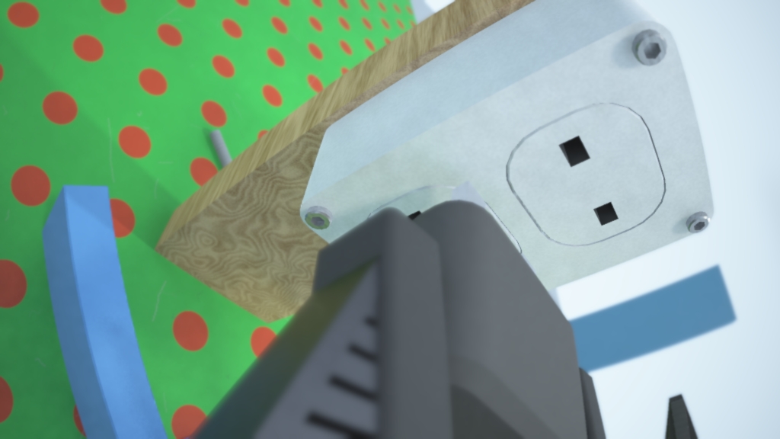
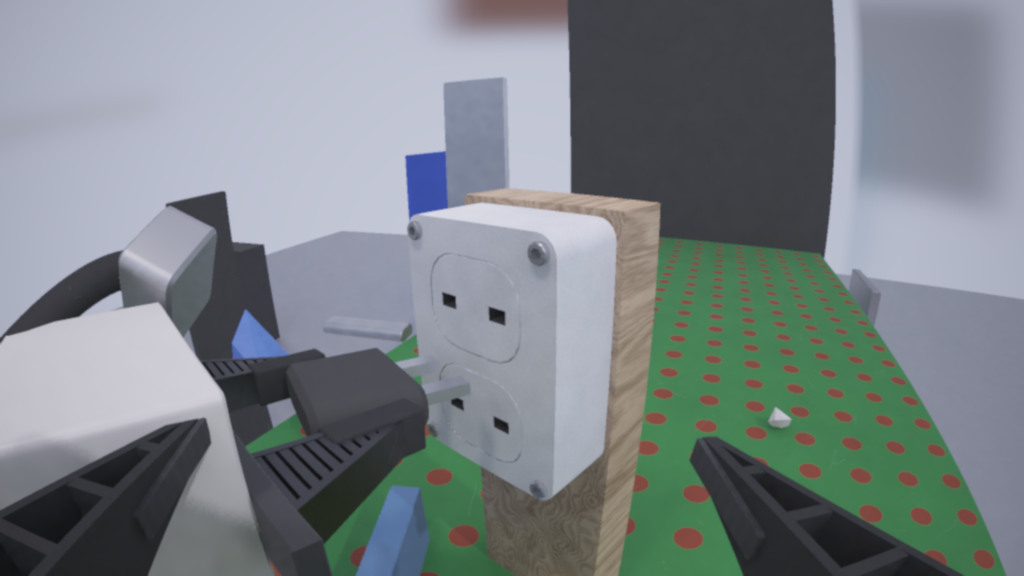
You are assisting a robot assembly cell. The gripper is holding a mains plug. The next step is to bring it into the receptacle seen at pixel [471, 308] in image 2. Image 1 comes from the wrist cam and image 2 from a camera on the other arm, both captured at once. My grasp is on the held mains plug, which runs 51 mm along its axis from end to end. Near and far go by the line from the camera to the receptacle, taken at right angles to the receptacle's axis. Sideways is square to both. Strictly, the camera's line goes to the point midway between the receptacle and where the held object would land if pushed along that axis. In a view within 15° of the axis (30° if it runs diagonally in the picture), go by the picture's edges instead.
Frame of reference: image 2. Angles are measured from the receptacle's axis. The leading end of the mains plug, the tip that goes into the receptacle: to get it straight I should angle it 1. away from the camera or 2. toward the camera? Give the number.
1
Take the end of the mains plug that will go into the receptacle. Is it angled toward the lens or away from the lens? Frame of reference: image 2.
Toward the lens
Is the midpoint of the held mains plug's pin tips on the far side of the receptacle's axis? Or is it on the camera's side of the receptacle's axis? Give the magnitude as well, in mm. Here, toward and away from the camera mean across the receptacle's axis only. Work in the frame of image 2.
Far side, 15.8 mm
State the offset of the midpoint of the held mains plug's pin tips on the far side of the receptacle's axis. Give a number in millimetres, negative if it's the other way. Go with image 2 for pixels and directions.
15.8
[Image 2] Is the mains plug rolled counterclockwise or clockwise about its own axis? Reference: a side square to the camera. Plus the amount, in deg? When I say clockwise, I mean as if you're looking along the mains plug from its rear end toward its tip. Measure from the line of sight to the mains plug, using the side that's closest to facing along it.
Clockwise, 26 degrees
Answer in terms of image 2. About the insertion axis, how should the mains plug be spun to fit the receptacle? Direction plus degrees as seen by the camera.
CW 3°
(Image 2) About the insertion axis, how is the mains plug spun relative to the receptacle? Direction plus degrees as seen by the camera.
CCW 3°
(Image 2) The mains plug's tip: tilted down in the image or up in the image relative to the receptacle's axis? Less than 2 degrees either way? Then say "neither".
Down
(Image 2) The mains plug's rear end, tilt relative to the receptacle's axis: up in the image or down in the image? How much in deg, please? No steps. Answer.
Up, 10 degrees
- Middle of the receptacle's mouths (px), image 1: [592, 185]
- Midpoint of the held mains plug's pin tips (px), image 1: [497, 231]
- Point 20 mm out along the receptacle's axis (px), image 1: [614, 256]
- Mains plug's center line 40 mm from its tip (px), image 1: [498, 388]
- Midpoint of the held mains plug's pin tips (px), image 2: [450, 372]
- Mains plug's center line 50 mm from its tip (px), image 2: [302, 407]
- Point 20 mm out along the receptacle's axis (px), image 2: [421, 326]
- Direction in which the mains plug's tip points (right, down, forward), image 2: [0.82, -0.14, 0.55]
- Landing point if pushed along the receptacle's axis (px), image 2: [464, 366]
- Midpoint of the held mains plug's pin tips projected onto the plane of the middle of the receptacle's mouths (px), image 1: [494, 209]
